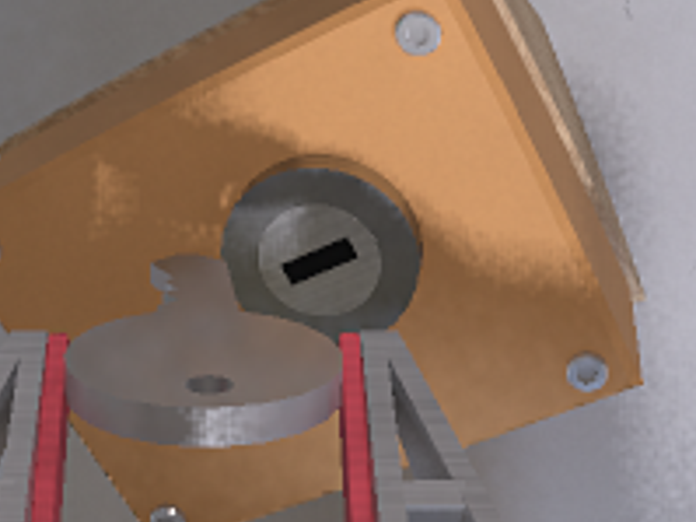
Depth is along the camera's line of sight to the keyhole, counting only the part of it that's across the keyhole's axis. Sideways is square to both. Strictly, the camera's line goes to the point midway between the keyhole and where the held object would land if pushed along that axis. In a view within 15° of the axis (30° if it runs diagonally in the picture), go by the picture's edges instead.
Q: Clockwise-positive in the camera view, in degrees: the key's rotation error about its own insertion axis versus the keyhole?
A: 31°
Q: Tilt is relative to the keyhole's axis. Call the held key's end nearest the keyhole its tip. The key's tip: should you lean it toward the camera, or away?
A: toward
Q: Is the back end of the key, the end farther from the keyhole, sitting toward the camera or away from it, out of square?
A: Toward the camera
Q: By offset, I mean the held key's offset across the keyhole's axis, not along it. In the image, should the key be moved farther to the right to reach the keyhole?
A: Yes
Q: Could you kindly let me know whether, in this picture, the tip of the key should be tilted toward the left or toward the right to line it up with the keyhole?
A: The tip should be tilted toward the right.
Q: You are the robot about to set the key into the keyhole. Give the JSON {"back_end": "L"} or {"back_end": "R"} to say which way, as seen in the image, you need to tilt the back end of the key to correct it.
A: {"back_end": "L"}
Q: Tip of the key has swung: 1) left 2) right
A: 1
